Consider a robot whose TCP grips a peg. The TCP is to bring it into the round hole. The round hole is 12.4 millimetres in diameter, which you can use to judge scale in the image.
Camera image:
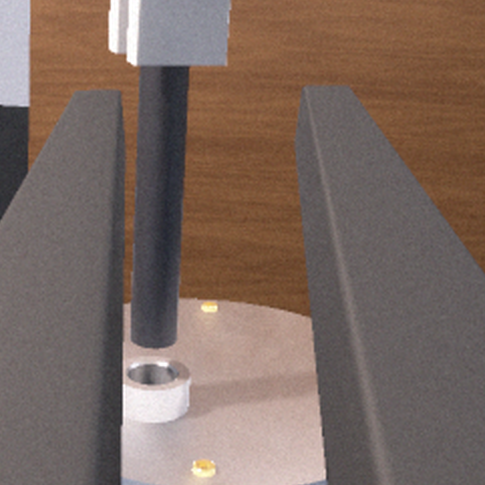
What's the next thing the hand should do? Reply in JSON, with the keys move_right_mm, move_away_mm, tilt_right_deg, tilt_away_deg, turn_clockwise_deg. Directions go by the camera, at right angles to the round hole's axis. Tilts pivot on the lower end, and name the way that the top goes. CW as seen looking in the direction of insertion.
{"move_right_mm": 0.0, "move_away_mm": 0.2, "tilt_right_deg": 0, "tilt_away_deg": 0, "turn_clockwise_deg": 0}

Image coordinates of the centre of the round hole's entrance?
[152, 372]

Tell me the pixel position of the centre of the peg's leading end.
[153, 338]

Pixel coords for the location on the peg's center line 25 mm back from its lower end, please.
[157, 245]

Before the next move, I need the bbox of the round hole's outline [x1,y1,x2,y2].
[128, 362, 176, 384]

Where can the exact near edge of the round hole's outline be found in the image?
[151, 384]

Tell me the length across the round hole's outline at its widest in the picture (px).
48

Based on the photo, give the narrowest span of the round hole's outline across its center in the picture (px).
22

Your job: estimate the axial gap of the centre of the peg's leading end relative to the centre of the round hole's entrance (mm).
9.5

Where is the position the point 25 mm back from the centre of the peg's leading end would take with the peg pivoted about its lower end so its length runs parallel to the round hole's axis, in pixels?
[157, 245]

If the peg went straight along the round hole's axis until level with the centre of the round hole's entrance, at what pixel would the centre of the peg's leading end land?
[152, 373]
